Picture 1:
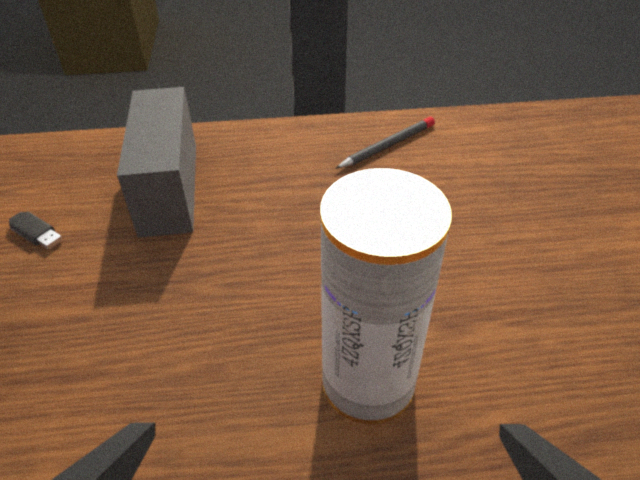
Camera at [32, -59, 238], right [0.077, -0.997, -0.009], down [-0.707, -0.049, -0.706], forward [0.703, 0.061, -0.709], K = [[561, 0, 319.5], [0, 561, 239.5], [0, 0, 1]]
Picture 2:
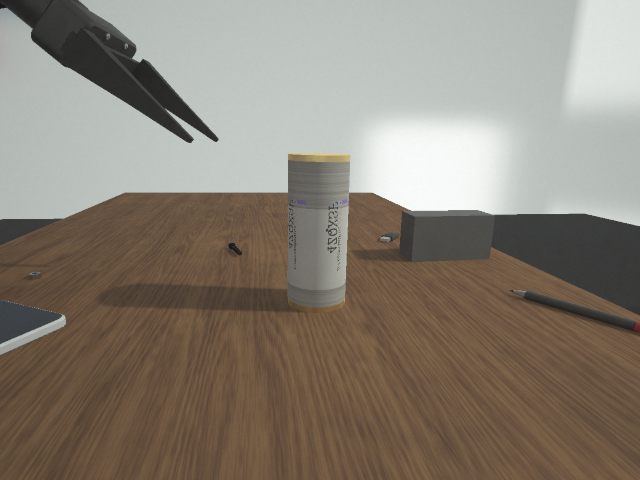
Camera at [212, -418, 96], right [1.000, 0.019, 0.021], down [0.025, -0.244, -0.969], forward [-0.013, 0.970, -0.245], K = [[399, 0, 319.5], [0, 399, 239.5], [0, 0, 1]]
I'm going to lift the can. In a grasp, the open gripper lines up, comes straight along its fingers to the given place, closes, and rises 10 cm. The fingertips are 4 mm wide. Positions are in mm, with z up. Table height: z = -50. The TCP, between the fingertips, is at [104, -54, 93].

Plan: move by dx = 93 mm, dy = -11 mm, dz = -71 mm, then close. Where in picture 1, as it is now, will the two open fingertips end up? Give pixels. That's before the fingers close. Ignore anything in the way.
[265, 316] and [461, 317]

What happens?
It's held firmly, and lifts cleanly.
